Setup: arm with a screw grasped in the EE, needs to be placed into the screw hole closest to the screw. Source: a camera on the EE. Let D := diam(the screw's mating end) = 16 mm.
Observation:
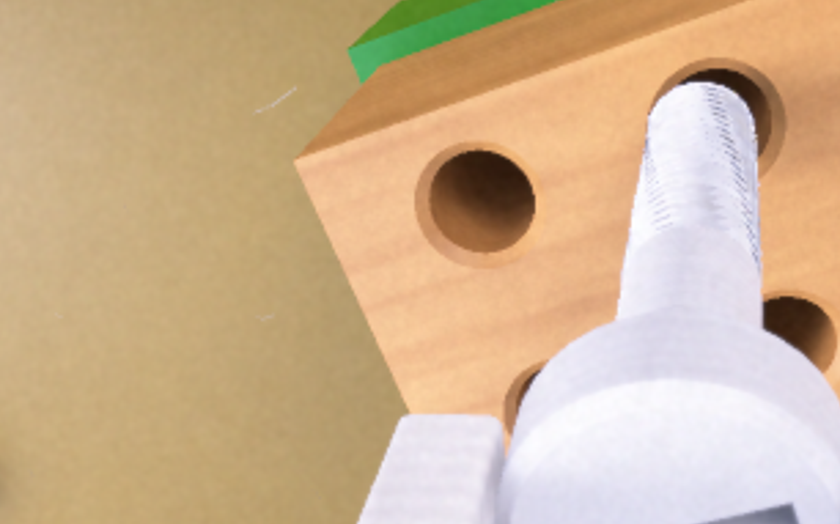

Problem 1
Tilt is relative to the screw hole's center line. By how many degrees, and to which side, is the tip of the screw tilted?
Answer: 2.1° to the right
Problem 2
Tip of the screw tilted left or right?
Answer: Right
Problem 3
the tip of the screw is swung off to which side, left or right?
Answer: right
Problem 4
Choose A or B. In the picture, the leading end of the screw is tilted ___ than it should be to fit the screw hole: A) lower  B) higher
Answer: B
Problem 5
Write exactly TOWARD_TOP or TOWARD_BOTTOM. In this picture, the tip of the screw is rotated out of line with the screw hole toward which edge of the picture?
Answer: TOWARD_TOP
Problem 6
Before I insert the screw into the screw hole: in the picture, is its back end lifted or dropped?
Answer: Dropped
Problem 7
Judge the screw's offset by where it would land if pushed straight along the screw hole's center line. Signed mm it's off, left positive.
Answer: 2.2 mm
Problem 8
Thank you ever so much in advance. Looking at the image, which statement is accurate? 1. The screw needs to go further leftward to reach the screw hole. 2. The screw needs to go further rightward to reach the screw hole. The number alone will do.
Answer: 2
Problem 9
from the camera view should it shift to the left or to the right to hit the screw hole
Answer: to the right
